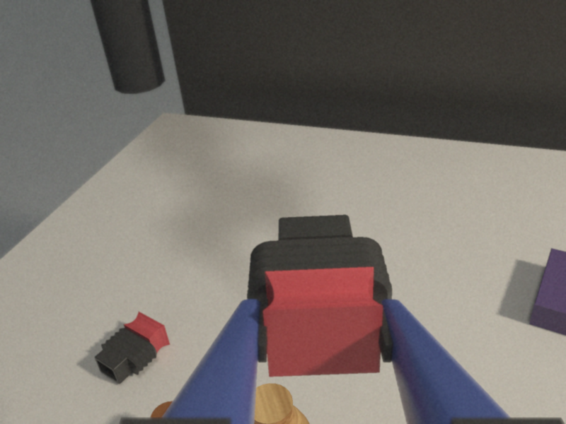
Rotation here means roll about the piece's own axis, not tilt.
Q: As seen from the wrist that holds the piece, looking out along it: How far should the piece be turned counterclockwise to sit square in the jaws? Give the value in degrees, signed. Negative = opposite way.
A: -3.0

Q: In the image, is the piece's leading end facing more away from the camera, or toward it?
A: Away

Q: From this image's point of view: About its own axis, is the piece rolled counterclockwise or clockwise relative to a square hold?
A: Counterclockwise

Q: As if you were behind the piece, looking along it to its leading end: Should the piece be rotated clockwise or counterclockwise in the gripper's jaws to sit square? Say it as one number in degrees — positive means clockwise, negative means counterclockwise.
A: 3.0
